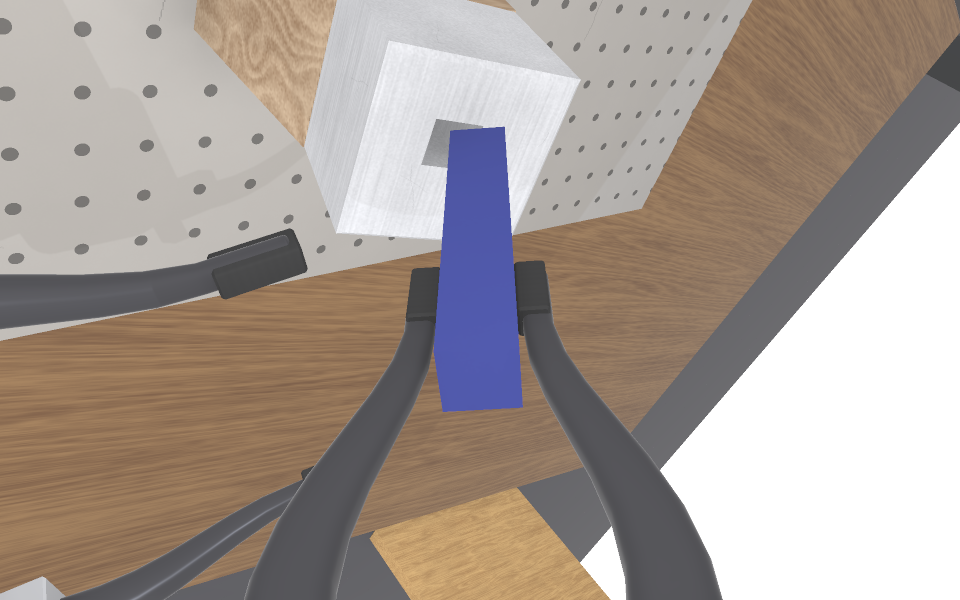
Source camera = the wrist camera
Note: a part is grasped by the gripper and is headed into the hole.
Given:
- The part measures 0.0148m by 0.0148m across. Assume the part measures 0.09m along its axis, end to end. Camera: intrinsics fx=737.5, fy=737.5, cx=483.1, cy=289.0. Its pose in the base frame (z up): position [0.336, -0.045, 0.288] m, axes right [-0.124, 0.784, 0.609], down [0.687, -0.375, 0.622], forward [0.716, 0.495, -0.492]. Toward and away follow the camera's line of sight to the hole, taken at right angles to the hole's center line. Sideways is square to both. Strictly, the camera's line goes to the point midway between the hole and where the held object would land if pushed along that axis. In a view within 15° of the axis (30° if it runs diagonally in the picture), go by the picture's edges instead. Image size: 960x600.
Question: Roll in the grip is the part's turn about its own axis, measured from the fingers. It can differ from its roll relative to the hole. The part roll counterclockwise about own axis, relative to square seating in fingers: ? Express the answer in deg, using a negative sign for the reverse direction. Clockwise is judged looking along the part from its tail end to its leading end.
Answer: 0
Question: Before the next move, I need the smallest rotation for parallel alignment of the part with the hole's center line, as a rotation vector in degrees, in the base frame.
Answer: [-21, 6, 0]
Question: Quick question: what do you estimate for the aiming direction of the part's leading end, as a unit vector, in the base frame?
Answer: [0.17, 0.62, -0.77]
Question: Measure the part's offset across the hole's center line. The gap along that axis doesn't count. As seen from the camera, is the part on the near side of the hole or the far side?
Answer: near
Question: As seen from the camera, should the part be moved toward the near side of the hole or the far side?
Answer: far
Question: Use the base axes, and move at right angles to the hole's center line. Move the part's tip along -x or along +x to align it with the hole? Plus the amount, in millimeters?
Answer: +x, 5.0 mm
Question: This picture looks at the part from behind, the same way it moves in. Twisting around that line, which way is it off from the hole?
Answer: Counterclockwise.
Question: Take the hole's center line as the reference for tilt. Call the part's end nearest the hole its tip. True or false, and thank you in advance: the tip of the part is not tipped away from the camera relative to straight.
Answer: False
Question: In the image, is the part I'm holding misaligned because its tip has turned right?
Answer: Yes
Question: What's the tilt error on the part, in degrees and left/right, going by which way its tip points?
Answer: 15° right
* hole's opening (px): (452, 145)
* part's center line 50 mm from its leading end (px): (479, 253)
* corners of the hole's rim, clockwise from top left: (436, 118), (483, 126), (466, 170), (421, 164)
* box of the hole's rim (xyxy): [421, 118, 483, 170]
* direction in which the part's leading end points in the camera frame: [0.00, -0.59, 0.80]
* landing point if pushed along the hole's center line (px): (463, 129)
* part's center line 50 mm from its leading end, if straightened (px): (555, 266)
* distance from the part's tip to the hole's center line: 5.9 mm
